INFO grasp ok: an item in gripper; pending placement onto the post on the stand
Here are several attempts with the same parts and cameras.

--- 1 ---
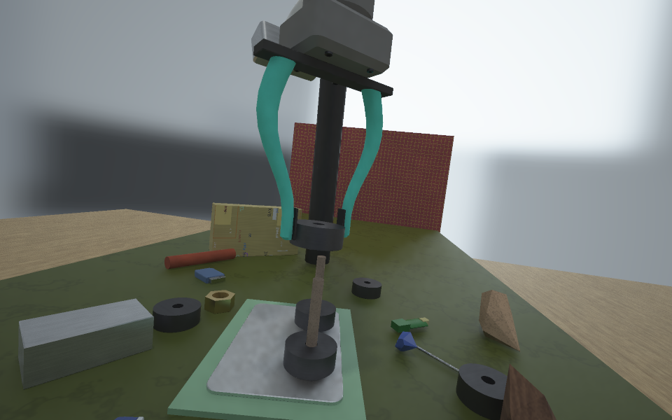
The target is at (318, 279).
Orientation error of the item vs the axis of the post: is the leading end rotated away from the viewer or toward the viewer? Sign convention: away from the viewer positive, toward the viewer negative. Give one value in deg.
-1

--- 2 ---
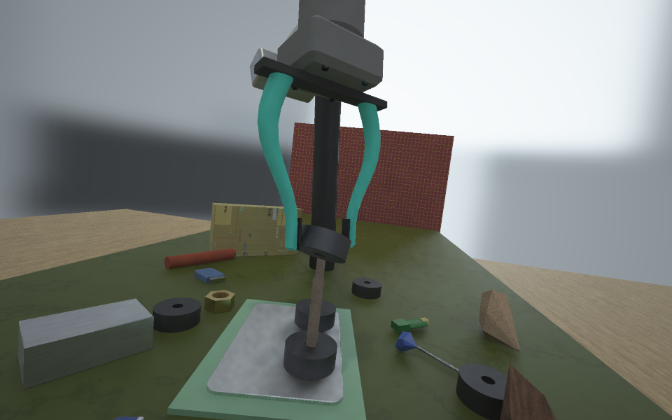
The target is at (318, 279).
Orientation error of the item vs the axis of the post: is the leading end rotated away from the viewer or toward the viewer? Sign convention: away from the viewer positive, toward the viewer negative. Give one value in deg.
-23

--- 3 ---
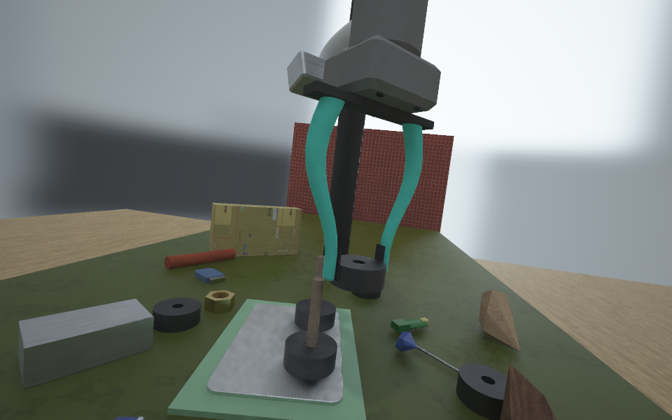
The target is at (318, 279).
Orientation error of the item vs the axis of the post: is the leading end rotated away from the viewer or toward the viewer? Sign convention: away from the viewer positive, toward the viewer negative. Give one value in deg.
0

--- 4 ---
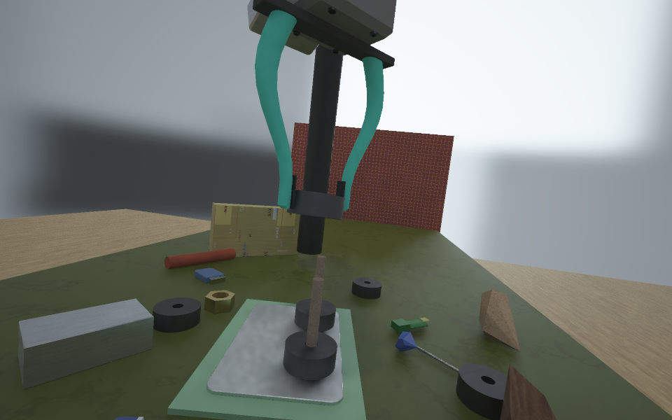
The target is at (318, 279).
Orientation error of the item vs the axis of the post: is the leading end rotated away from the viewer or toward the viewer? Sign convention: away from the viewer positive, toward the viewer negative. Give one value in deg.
-7

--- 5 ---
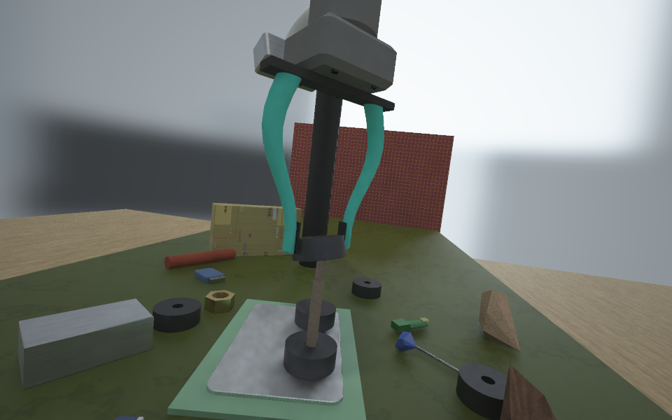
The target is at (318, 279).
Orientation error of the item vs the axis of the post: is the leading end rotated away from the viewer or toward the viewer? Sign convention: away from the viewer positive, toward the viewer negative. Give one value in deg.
-8

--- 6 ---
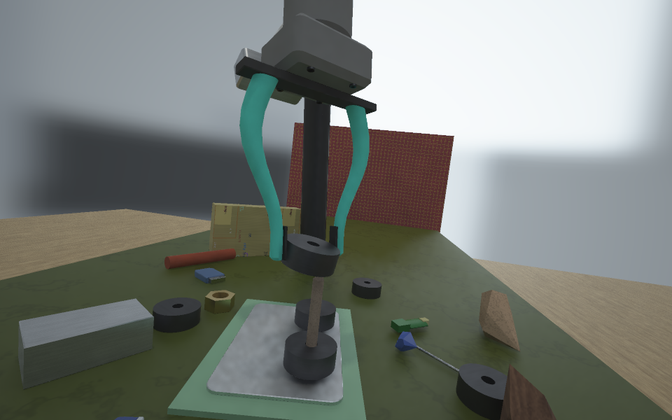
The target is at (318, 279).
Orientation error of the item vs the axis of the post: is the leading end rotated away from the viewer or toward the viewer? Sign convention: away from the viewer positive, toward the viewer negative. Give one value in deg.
3

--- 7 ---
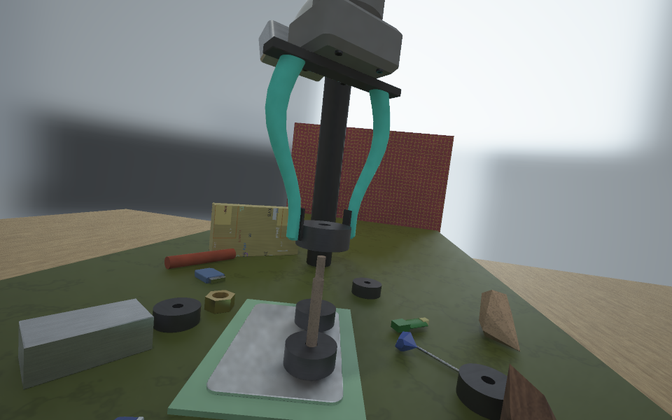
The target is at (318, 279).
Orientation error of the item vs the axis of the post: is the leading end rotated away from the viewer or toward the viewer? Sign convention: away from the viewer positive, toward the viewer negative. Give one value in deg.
0

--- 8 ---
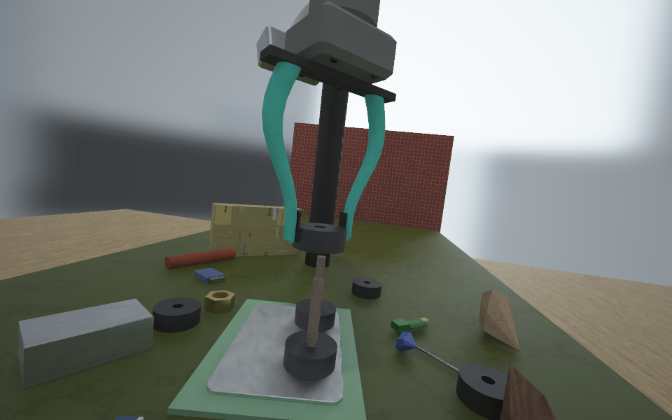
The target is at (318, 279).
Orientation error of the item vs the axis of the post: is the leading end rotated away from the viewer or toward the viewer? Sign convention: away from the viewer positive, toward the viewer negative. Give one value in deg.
0
